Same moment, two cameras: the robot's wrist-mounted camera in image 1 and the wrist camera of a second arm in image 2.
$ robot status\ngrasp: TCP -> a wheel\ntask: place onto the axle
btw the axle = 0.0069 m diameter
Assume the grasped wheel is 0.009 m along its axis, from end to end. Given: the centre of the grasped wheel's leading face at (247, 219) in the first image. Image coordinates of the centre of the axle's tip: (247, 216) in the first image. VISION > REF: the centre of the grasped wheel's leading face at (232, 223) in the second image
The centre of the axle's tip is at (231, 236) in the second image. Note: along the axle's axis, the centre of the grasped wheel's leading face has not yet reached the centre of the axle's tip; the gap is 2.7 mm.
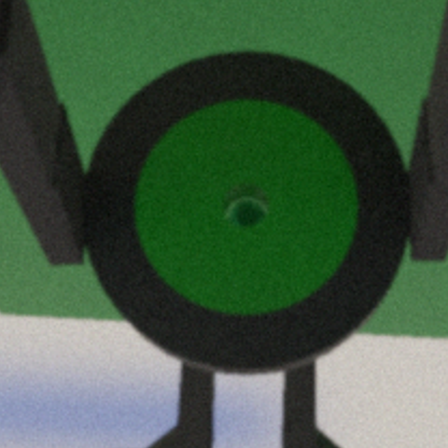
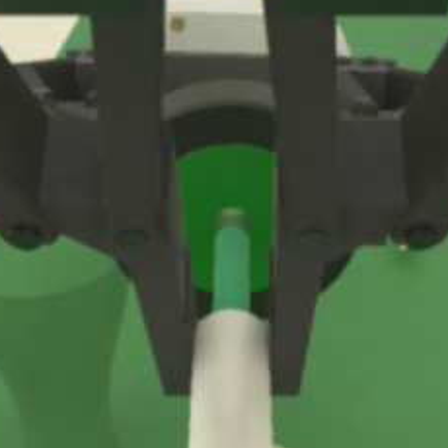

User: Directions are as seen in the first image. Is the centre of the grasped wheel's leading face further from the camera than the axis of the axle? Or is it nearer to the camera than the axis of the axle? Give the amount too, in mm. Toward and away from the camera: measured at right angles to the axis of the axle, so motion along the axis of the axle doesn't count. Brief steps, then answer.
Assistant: The first image: leading end at (247, 219), axle at (247, 216)
The second image: leading end at (232, 223), axle at (231, 236)
Let g be the gap along the axis, d the offset away from the first image's camera, and s the offset to the right in the first image
s ≈ 0.0 mm
In the first image it looks -0.6 mm out along the axis: 0.27 g + 0.96 d = -0.6
In the second image it looks 2.6 mm out along the axis: 0.56 g - 0.82 d - 0.09 s = 2.6
Solving: g = 2.6 mm, d = -1.4 mm
Answer: 1.4 mm nearer

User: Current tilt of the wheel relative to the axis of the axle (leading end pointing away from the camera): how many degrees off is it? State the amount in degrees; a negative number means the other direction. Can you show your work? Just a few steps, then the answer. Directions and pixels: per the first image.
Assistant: If it were straight, the wheel would be seen about 15° from end-on
It's seen about 15° from end-on
Its tail end leans 15 - 15 = 0°
Answer: 0
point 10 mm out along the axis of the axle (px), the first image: (246, 200)
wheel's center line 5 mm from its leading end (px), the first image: (246, 211)
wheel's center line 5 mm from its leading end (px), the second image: (232, 211)
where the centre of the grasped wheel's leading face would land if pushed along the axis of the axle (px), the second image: (232, 231)
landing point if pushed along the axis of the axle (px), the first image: (247, 223)
